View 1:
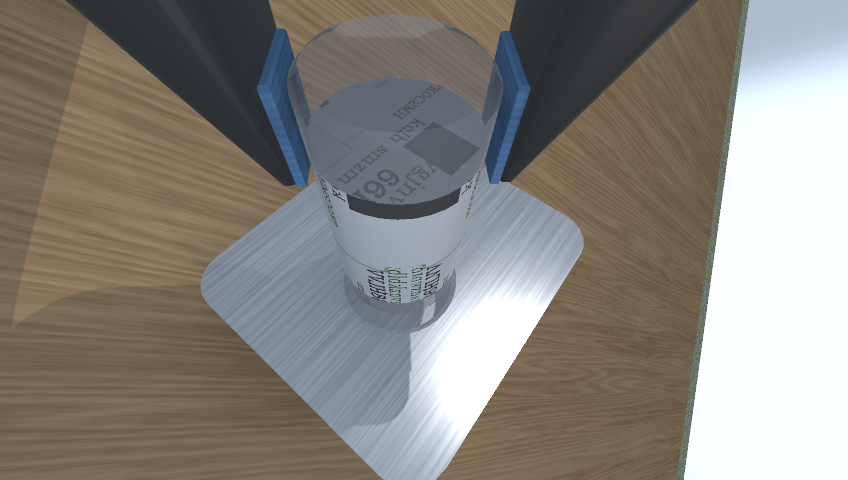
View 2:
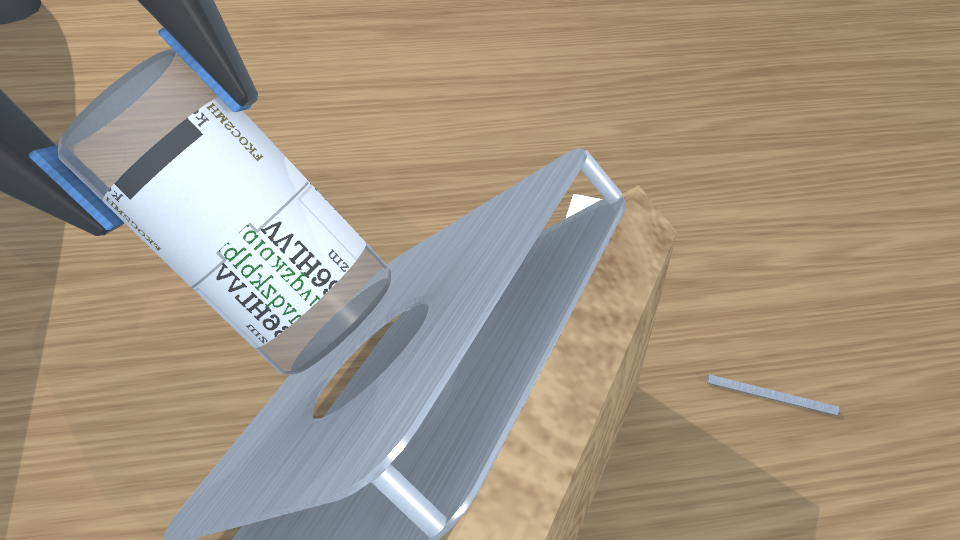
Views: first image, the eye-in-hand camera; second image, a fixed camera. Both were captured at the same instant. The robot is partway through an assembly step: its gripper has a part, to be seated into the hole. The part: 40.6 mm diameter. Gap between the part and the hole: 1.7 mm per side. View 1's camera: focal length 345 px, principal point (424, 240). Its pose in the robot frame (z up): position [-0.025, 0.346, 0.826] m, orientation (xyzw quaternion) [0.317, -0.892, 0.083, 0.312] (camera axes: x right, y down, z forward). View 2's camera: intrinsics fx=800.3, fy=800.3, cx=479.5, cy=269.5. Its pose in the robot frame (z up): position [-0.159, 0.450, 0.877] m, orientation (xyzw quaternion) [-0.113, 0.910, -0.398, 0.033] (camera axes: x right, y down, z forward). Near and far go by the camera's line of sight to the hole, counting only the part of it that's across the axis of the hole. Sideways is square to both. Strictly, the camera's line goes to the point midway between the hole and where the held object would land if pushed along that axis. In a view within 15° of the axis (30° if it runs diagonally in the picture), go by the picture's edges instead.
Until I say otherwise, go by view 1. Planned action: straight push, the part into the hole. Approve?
Yes. It's lined up and straight, so push it straight in.

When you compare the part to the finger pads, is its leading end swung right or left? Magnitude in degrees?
left, 1°
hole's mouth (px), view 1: (398, 276)
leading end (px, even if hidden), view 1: (400, 264)
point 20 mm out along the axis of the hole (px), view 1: (397, 252)
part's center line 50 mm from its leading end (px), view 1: (398, 174)
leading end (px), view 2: (340, 324)
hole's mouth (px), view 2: (367, 356)
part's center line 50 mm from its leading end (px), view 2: (206, 188)
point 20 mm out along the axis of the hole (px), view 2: (316, 305)
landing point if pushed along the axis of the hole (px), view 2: (370, 354)
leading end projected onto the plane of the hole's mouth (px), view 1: (400, 277)
